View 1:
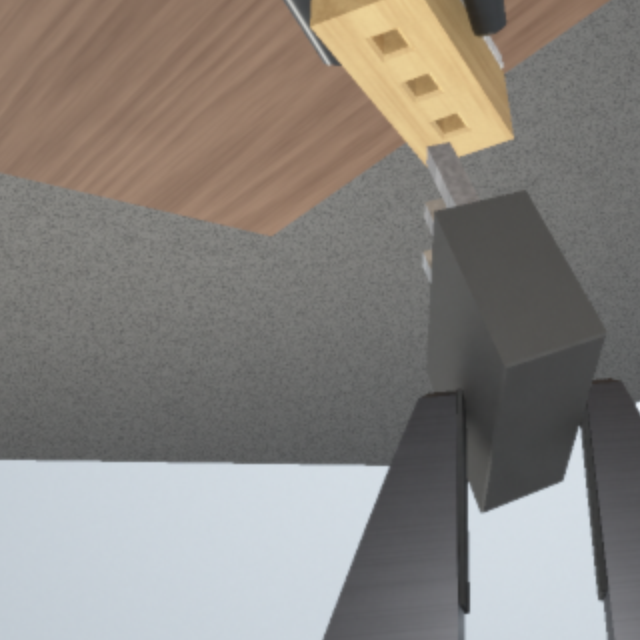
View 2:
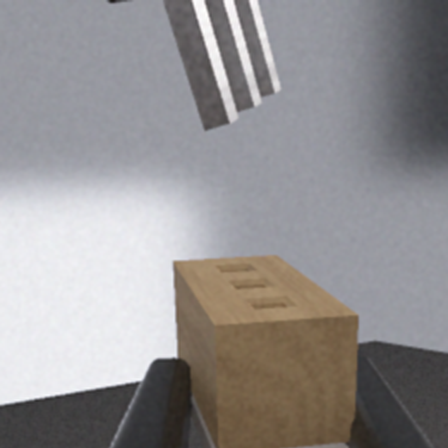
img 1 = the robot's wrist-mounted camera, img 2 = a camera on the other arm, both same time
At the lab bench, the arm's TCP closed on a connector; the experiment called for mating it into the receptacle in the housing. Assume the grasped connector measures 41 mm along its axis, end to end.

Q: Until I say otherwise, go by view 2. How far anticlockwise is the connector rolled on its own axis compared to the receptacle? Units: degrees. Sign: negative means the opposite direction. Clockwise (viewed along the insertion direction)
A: -29
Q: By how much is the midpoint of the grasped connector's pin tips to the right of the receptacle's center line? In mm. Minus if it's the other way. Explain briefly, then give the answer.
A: Leading end at (246, 108), receptacle at (251, 283)
Gap along the axis ≈ 24.2 mm
Pushed straight in, it lands at (248, 280)
Its miss has a component of 2.7 px to the left
Scale that way ≈ 6.64 px/mm
Offset = 2.7 / 6.64 = 0.4 mm
Answer: -0.4
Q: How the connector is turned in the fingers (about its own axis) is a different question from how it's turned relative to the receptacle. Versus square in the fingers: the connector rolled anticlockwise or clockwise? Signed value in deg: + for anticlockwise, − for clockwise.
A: -8
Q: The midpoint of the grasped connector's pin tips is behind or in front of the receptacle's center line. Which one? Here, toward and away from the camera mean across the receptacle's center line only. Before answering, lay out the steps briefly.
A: View 2: leading end at (246, 108), receptacle at (251, 283)
View 1: leading end at (435, 207), receptacle at (422, 88)
Let g be the gap along the axis, d the offset away from view 2's camera, and s the offset to the right in view 2
s ≈ -0.4 mm
In view 2 it looks 24.1 mm out along the axis: 0.98 g + 0.22 d = 24.1
In view 1 it looks 19.1 mm out along the axis: 0.74 g + 0.66 d + 0.13 s = 19.1
Solving: g = 24.2 mm, d = 1.9 mm
Answer: Behind
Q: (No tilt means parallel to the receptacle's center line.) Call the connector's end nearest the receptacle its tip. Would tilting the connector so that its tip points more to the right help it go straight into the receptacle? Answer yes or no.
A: no
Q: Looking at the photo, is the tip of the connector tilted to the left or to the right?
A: To the right.
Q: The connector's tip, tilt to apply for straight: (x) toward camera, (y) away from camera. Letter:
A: x
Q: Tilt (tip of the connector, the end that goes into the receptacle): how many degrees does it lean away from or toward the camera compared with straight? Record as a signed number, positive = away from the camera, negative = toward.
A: 4°
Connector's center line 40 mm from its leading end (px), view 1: (535, 424)
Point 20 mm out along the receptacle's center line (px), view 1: (428, 179)
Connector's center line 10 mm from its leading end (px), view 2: (224, 32)
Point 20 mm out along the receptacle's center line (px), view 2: (249, 141)
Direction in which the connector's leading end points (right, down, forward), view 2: [0.30, 0.86, 0.42]
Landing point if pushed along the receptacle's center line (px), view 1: (427, 95)
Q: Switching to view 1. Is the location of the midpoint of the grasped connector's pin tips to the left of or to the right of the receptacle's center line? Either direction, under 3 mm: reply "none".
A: none
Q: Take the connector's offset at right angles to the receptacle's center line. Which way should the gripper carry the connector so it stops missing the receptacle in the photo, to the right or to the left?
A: It should carry it to the left.
